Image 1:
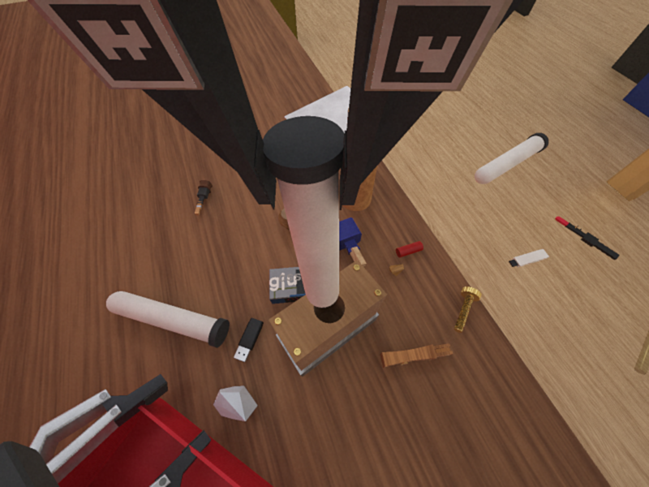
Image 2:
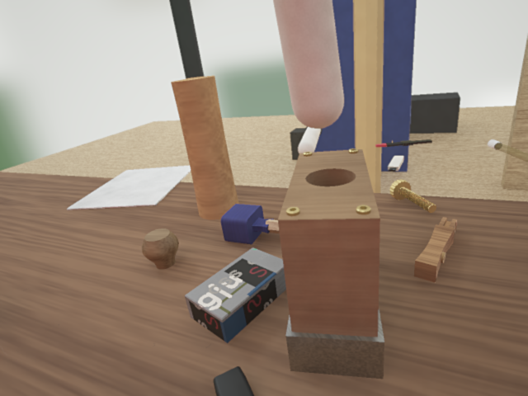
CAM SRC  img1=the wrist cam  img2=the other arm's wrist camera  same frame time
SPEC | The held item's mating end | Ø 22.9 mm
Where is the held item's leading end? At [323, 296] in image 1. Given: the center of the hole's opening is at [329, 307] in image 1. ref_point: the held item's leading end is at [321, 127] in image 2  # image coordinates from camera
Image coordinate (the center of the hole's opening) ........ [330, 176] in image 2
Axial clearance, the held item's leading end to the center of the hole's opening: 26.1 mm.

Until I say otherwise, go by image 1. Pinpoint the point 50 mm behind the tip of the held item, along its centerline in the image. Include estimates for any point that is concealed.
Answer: [318, 260]
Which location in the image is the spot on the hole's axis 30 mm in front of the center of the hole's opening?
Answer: [329, 294]
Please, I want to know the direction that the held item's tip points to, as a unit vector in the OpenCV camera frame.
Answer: [0.05, 0.56, 0.83]
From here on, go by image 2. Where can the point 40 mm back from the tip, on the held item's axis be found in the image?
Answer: [307, 32]
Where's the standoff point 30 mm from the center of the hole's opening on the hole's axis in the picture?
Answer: [327, 116]
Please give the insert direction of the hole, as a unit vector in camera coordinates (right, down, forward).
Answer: [0.12, 0.91, 0.40]
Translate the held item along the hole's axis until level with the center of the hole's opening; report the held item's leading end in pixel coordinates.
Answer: [324, 180]
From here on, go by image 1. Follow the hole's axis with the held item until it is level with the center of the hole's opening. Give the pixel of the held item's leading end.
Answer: [323, 307]
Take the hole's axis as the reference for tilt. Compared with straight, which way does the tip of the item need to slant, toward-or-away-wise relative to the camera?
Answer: Away from the camera
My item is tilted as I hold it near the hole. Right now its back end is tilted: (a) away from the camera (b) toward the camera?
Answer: a
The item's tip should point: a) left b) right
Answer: a
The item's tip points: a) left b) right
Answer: b
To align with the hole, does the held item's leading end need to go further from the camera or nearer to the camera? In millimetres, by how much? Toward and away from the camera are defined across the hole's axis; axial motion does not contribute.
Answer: Further, 0.1 mm
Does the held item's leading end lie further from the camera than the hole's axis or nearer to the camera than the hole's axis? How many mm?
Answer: Nearer, 0.1 mm
